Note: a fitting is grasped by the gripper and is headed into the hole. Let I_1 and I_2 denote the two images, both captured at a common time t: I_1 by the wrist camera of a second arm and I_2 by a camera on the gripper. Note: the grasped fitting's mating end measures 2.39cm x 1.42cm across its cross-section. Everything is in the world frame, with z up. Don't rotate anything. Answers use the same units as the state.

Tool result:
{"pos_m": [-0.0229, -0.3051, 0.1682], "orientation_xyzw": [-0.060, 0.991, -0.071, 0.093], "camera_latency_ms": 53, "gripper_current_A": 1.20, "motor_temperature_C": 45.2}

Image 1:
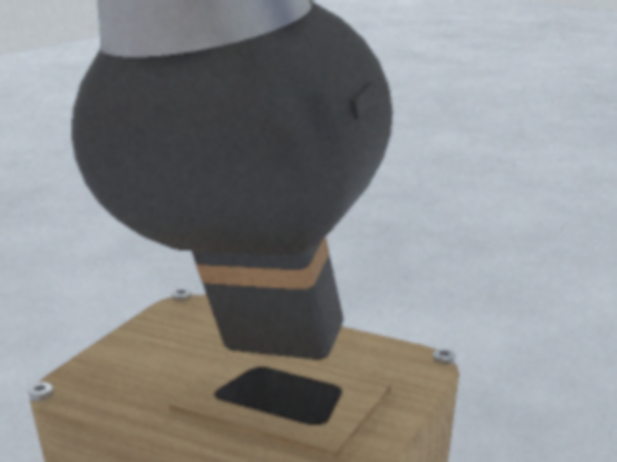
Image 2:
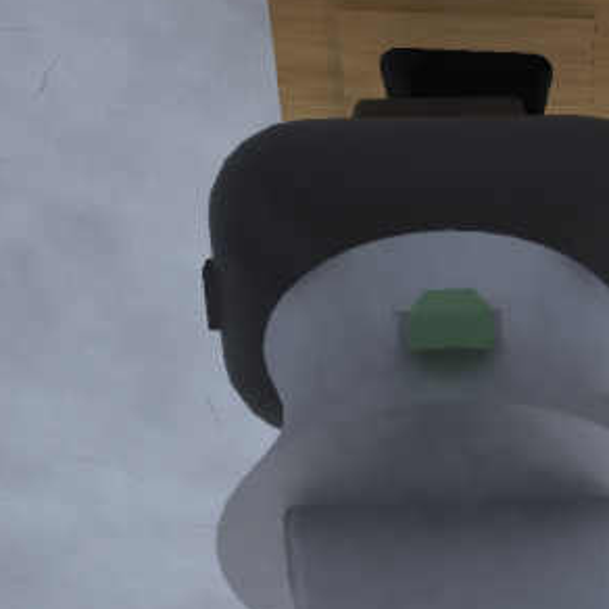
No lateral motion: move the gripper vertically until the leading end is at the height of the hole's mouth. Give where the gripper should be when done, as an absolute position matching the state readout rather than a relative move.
[-0.0229, -0.3051, 0.1537]
